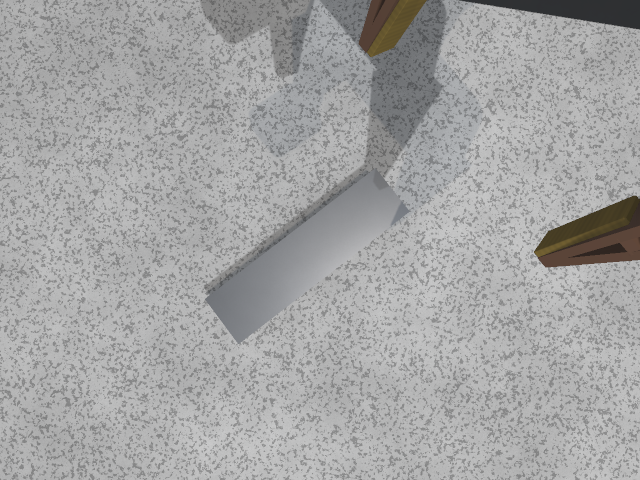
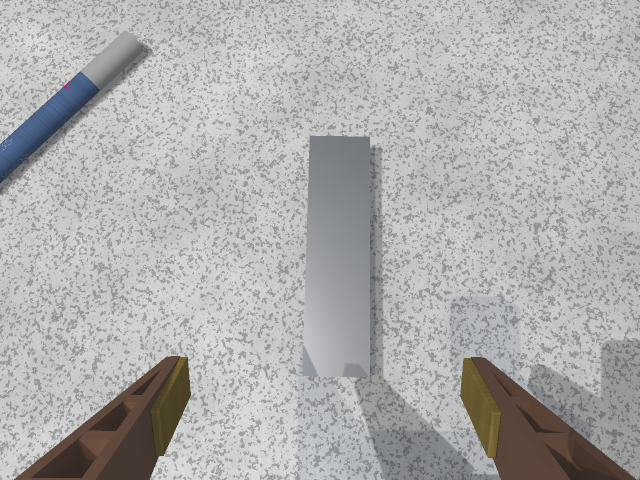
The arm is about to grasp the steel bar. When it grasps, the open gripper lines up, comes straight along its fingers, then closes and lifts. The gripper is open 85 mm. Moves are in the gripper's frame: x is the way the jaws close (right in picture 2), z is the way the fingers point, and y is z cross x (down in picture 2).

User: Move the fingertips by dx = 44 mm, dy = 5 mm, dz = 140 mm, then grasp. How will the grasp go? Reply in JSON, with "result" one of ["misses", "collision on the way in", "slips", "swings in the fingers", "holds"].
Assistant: {"result": "collision on the way in"}

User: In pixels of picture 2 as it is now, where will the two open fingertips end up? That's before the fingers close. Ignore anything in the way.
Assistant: (328, 253) and (473, 254)

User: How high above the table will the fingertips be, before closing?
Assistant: 11 mm
